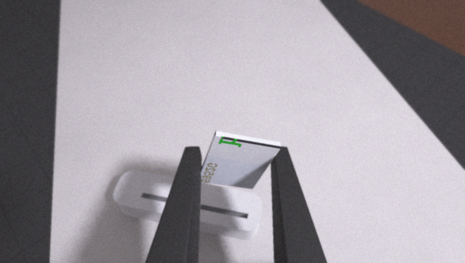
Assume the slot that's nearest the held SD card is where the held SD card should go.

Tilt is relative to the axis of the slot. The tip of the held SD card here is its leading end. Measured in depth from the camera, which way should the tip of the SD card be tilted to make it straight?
Away from the camera
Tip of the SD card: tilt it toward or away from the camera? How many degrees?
Away, 3°
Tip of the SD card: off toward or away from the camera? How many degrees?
Toward, 3°
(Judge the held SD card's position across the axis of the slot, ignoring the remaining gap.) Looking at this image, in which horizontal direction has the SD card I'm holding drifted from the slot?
To the right.
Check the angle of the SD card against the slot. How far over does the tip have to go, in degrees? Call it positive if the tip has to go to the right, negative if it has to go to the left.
+15°
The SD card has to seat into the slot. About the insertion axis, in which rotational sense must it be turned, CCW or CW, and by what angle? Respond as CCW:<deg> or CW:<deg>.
CW:11
